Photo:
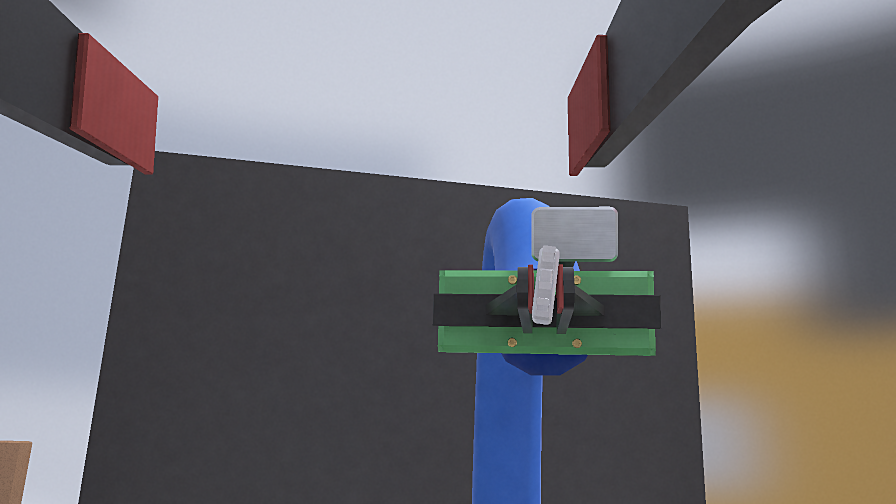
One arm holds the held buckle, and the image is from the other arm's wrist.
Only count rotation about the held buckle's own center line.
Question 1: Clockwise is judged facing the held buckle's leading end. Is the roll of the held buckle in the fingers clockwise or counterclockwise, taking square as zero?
clockwise
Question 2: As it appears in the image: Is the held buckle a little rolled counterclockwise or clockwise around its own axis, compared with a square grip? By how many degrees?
6.9° clockwise
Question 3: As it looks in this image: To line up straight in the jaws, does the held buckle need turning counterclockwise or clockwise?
counterclockwise
